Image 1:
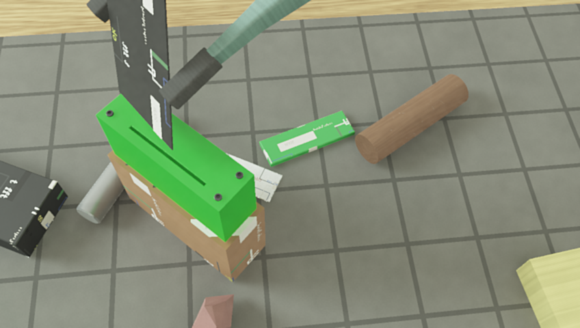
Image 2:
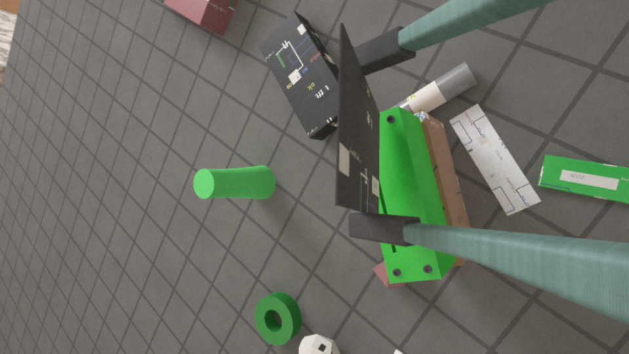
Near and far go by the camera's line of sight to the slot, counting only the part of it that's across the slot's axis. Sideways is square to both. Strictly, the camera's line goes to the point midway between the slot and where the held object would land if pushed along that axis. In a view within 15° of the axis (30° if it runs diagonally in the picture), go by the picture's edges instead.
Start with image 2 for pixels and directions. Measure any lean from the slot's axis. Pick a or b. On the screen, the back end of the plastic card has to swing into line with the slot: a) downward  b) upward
a
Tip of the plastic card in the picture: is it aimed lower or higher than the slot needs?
lower
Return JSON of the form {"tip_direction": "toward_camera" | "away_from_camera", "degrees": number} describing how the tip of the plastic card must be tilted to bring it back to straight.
{"tip_direction": "toward_camera", "degrees": 14}
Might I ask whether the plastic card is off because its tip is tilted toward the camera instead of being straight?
No
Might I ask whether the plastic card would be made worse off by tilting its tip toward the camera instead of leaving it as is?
No
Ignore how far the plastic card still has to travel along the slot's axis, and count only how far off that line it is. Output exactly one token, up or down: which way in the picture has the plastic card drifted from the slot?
up
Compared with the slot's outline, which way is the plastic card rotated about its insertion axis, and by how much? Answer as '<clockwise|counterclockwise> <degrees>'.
clockwise 12
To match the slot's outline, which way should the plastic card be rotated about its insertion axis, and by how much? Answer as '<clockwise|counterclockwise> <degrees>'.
counterclockwise 12
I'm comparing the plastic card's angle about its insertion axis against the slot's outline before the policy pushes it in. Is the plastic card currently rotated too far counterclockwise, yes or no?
No.
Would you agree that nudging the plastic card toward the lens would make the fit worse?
Yes
